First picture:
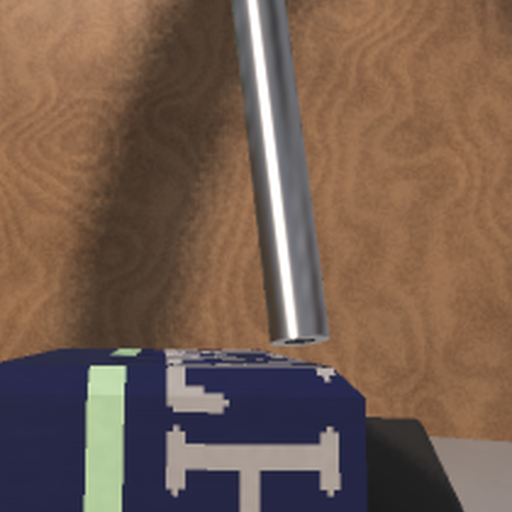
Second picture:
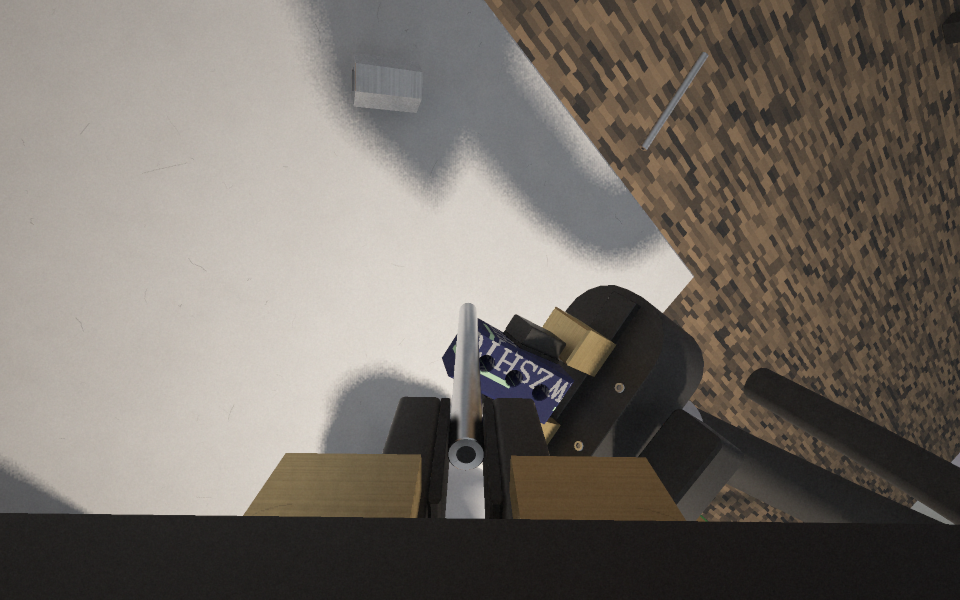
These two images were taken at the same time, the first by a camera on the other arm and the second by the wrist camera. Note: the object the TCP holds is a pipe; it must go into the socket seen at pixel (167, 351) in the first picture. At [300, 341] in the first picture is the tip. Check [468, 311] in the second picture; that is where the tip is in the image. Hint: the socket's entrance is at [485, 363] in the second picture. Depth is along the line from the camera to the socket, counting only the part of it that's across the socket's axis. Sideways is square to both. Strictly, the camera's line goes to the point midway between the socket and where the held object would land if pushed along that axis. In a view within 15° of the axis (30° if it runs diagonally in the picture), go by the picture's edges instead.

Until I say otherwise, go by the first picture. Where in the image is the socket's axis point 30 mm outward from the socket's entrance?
[171, 39]
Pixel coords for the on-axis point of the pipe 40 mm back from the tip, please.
[260, 16]
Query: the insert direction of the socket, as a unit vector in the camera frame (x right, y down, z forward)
[-0.01, 0.99, -0.16]
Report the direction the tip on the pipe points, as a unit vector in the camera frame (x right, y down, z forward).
[0.09, 0.94, -0.33]
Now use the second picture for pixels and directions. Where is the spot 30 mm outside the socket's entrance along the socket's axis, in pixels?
[507, 400]
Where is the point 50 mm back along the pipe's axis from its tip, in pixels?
[467, 365]
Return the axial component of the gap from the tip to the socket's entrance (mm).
0.8 mm
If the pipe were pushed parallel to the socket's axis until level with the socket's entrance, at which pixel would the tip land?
[467, 310]
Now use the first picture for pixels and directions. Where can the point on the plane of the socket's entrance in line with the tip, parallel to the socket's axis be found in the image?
[300, 348]
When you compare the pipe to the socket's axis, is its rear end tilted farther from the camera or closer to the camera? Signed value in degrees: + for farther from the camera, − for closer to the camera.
10
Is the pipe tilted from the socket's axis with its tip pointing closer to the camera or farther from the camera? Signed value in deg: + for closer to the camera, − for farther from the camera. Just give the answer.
10
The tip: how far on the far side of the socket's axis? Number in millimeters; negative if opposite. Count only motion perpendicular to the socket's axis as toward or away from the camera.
19.3
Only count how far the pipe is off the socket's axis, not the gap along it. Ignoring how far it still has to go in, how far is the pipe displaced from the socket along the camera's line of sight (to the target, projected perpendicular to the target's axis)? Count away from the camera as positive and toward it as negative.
+19.3 mm
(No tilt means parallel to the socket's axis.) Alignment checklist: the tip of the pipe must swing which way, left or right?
left
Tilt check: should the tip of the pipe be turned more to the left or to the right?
left
